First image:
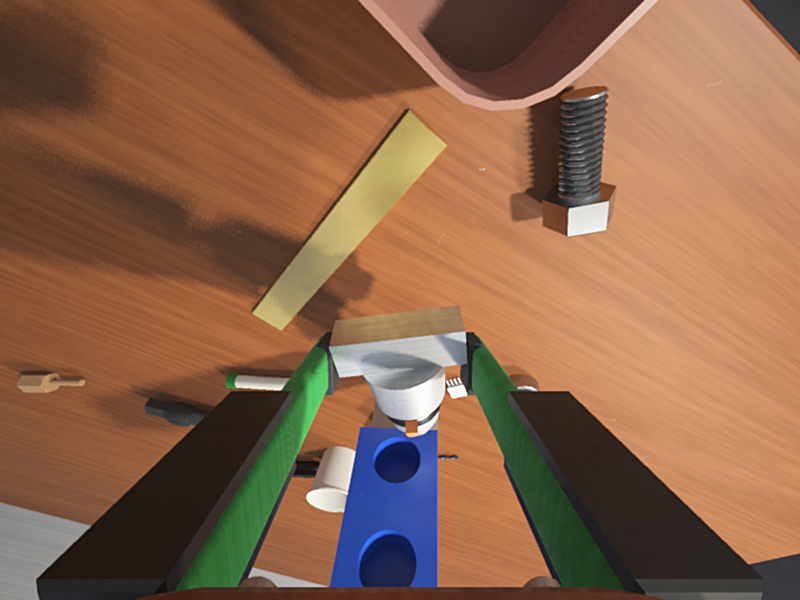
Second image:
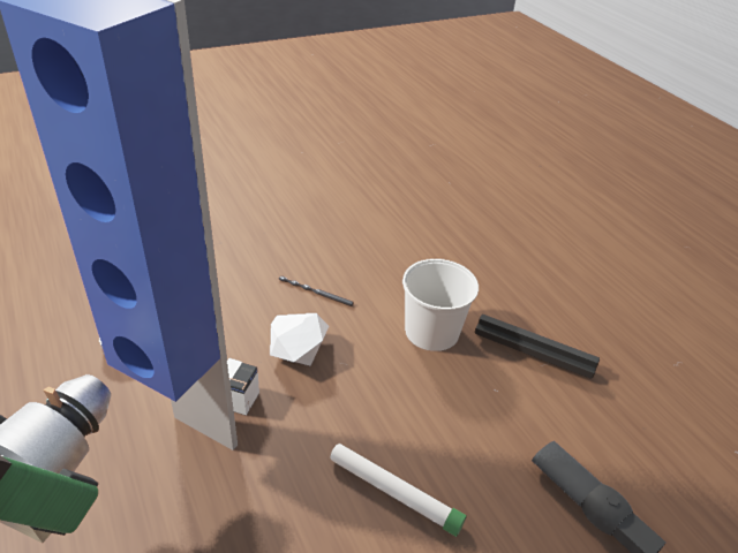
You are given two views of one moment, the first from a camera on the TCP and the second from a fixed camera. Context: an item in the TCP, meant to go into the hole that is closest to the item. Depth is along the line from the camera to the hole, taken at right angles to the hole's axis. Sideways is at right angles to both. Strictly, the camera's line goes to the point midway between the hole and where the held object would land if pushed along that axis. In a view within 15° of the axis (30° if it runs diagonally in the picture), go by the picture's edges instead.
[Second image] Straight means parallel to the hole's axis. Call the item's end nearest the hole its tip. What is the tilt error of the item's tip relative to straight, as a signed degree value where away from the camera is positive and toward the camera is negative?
+1.8°
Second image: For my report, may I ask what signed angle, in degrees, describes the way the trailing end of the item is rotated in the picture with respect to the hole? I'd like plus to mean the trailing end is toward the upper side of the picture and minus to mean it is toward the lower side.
-6.0°
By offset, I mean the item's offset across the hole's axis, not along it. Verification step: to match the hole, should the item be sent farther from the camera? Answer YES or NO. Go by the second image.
NO
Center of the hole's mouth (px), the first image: (396, 459)
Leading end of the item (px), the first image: (416, 422)
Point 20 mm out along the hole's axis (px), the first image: (394, 439)
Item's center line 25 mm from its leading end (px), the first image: (410, 392)
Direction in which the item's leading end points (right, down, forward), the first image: [0.16, 0.81, 0.57]
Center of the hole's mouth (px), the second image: (133, 357)
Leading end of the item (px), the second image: (97, 386)
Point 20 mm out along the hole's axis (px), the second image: (101, 384)
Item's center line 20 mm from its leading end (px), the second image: (68, 417)
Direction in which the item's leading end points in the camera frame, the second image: [0.40, -0.61, 0.69]
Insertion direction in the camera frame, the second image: [0.49, -0.54, 0.68]
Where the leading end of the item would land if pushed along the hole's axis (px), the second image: (121, 365)
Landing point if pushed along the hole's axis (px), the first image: (417, 438)
